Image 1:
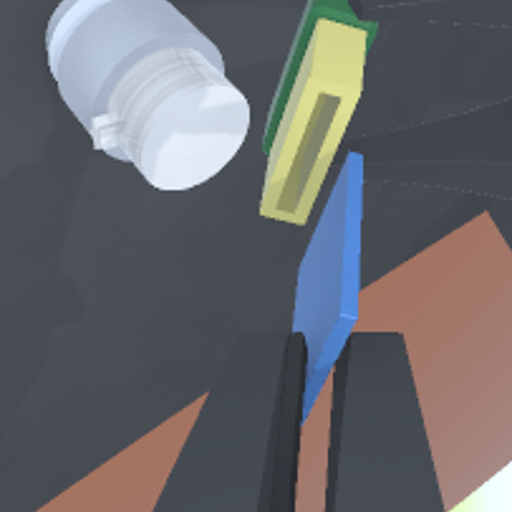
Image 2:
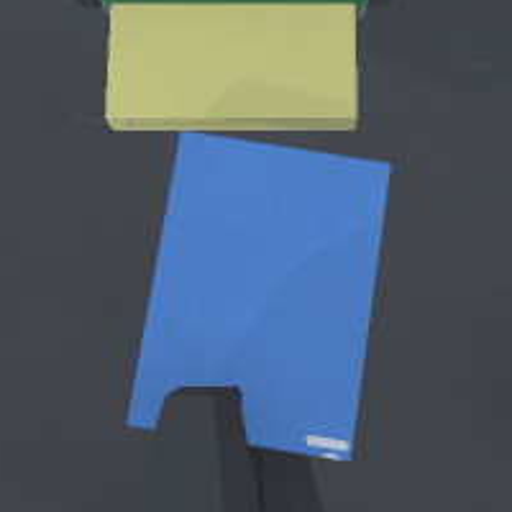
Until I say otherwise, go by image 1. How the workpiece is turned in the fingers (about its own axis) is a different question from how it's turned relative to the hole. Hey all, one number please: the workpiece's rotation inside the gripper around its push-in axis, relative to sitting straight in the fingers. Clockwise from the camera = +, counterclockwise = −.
23.9°
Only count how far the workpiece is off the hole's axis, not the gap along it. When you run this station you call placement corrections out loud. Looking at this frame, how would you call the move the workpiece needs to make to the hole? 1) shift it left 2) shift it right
1
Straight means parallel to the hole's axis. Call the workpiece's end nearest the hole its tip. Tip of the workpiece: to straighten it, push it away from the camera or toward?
Toward
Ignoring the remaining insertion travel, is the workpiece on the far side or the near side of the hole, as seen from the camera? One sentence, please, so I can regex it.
It is on the far side.
